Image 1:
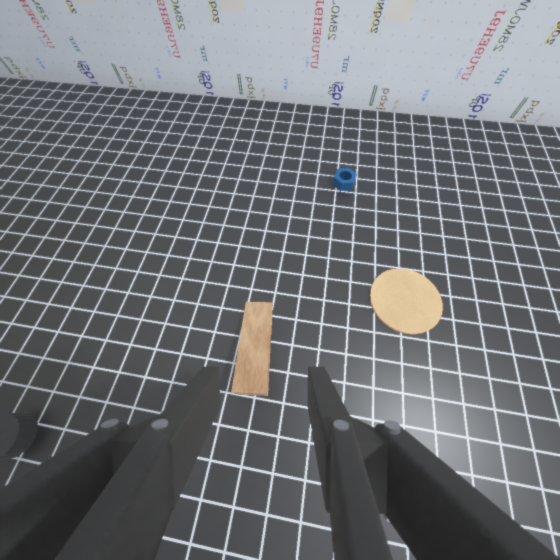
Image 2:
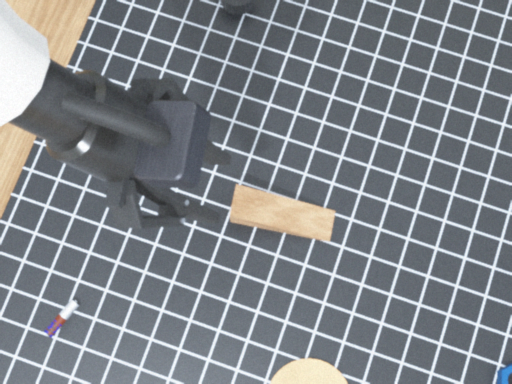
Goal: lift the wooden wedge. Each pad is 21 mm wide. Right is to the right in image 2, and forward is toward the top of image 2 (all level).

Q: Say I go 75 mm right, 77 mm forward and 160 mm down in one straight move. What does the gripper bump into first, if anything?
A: Nothing
